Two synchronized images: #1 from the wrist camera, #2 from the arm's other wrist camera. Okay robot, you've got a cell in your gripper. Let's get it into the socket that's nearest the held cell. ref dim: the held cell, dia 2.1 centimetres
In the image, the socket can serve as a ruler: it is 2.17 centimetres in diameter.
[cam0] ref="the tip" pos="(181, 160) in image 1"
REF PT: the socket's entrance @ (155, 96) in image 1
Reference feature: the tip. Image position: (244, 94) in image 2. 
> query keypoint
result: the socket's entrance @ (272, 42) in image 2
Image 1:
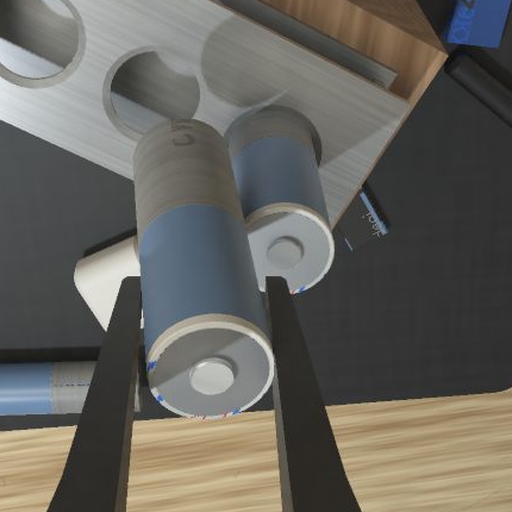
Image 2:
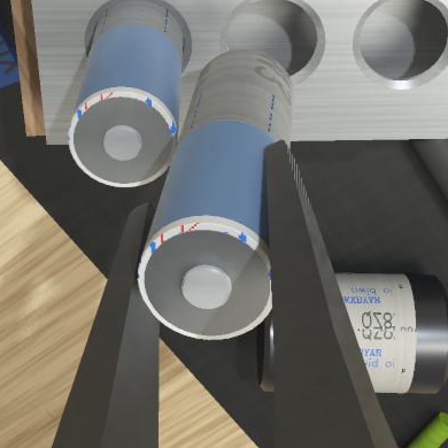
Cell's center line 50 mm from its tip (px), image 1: (201, 299)
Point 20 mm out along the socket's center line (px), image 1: (151, 130)
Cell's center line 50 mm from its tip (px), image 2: (220, 215)
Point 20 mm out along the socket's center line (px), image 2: (278, 77)
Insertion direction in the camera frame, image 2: [-0.05, -0.47, 0.88]
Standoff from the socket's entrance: 0.028 m
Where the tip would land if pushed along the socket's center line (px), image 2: (240, 43)
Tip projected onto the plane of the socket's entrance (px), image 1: (183, 110)
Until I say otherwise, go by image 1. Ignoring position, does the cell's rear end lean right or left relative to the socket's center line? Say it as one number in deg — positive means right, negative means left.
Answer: 5
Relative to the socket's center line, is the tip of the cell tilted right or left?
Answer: Left
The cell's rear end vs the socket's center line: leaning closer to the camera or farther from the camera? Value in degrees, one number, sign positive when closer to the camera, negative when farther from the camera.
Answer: -4
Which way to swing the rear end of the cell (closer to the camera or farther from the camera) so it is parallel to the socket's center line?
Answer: Closer
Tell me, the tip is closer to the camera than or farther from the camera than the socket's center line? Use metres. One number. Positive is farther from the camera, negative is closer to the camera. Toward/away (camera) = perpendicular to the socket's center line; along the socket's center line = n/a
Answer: 0.003
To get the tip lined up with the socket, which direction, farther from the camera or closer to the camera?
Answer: Closer
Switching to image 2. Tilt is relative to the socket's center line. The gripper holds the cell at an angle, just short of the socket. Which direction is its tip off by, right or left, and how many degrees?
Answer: Right, 6 degrees
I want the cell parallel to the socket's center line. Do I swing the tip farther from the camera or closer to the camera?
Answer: Closer
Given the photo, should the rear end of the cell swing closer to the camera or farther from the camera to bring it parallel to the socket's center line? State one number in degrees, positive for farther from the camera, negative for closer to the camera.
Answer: 2
